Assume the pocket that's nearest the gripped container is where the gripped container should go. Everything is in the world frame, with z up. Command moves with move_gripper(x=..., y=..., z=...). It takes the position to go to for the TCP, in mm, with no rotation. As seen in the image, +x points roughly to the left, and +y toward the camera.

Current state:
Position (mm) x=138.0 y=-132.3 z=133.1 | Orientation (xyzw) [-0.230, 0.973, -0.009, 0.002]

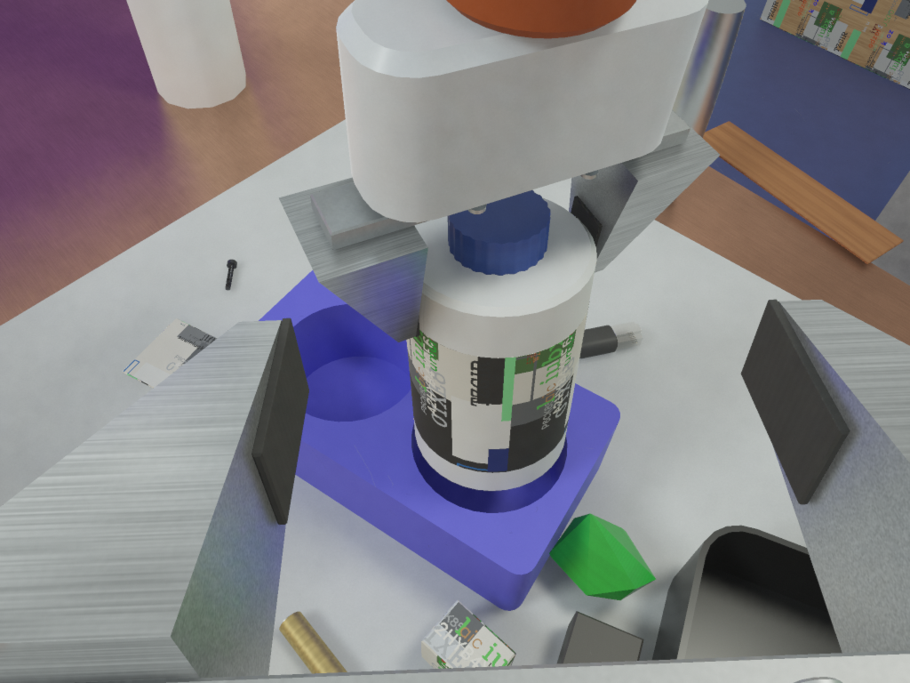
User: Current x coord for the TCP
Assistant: 138.0
